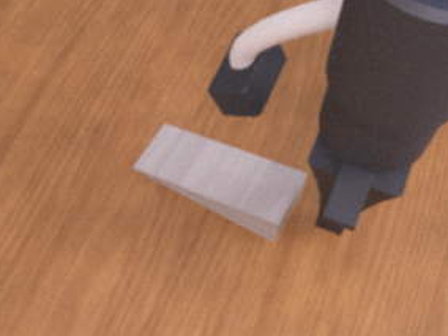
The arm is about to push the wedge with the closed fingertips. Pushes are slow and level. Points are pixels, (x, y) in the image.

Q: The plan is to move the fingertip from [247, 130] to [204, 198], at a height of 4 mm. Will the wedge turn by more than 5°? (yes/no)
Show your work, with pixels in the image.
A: In the image, it goes mostly down.
The center of mass is at [236, 184]. Projected to the push's height, it's at [235, 188].
The push's line passes left of the center of mass.
Pushing down, left of the center of mass, turns it counterclockwise.
Answer: yes
